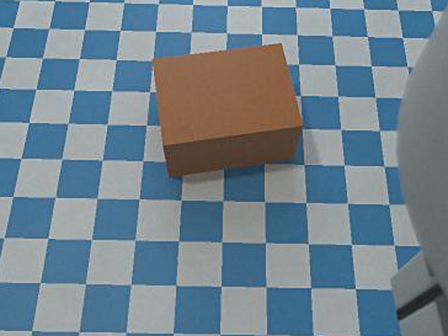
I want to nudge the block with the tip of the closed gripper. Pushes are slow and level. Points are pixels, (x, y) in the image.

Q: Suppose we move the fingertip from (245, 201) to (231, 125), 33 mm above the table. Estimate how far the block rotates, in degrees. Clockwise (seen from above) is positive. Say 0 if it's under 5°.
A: 0
